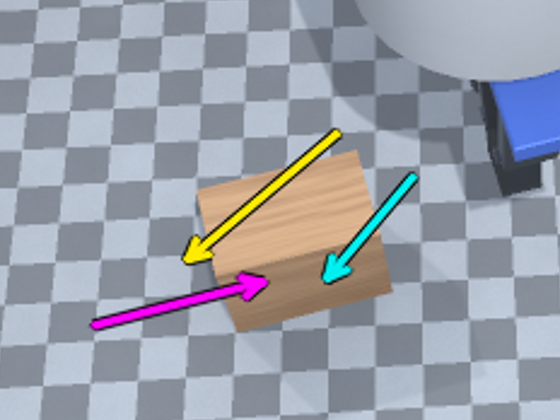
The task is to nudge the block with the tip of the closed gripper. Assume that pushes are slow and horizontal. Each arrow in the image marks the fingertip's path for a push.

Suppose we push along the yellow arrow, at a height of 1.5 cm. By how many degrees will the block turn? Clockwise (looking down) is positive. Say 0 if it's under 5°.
-24
